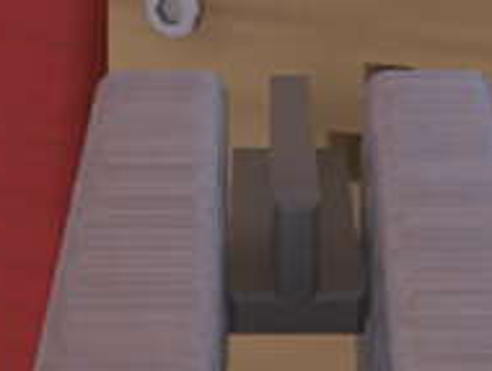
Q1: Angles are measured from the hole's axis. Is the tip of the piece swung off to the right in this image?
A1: No.

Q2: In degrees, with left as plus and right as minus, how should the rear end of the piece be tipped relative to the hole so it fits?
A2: +20.5°

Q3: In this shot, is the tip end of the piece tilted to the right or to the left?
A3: It's tilted to the left.

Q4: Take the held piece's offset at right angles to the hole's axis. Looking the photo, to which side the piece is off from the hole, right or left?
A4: Left

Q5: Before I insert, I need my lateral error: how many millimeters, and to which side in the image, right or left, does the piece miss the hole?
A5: 6.6 mm, left

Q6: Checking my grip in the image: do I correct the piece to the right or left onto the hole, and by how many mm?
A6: Right, 6.6 mm
